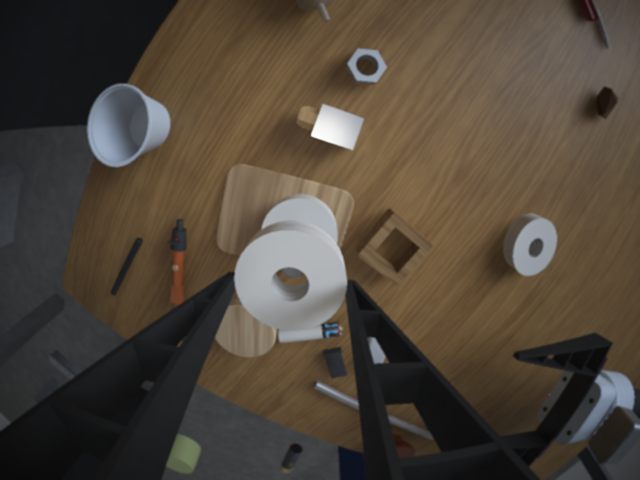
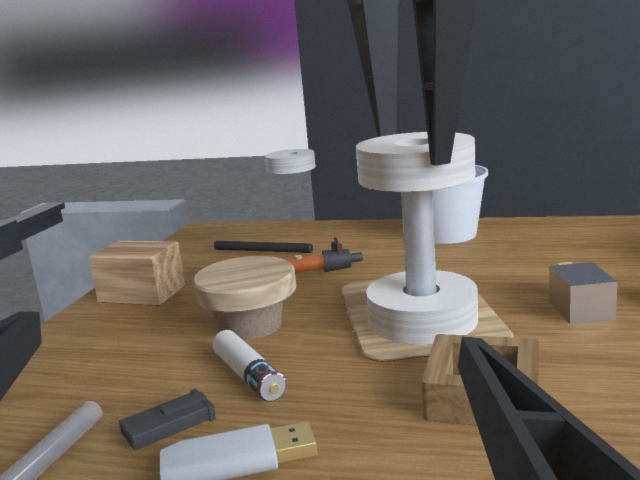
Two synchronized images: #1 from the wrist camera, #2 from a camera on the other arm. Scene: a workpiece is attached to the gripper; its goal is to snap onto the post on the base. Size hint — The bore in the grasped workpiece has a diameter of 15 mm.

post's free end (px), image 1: (293, 267)
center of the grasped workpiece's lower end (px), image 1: (292, 270)
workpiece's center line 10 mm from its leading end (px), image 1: (290, 280)
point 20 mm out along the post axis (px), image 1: (289, 289)
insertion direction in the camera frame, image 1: [0.00, -0.32, 0.95]
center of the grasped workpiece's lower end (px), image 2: (416, 177)
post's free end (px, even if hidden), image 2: (416, 184)
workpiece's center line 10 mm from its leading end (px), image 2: (414, 151)
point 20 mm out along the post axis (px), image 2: (414, 132)
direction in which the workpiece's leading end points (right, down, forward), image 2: [0.09, 0.95, 0.30]
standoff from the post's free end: 2.7 mm
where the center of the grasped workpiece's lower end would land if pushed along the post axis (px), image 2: (416, 184)
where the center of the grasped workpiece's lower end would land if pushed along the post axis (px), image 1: (293, 267)
